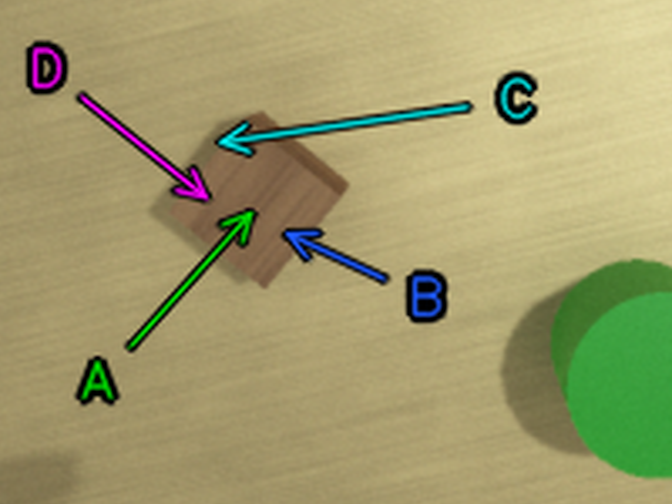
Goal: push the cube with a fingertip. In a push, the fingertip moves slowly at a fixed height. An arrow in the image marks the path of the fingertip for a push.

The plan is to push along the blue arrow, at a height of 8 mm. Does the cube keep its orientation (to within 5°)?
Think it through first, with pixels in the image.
The push goes from (384, 278) to (288, 234).
In the image, it goes mostly left.
The center of mass is at (263, 197). Projected to the push's height, it's at (267, 194).
The push's line passes below the center of mass.
Pushing left, below the center of mass, turns it clockwise.
Answer: No
